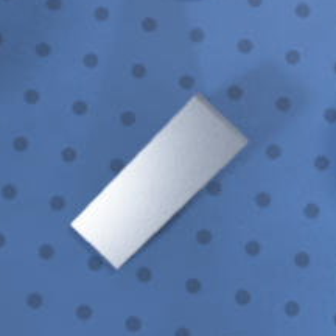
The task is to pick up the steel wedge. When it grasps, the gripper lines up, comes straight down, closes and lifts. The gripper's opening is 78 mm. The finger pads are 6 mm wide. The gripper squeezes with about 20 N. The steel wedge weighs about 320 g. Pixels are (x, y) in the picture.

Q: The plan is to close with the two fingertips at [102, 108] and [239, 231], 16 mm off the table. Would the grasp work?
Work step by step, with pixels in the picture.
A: Way in: clear.
The fingers overlap it by 12 mm from their tips.
Width at the pads: 27 mm
Once gripped, the pads press on it head-on.
Weight: about 320 g
Center of mass: [168, 171], 0 mm horizontally from the middle of where it's gripped
The pads can hold that.
Answer: Yes
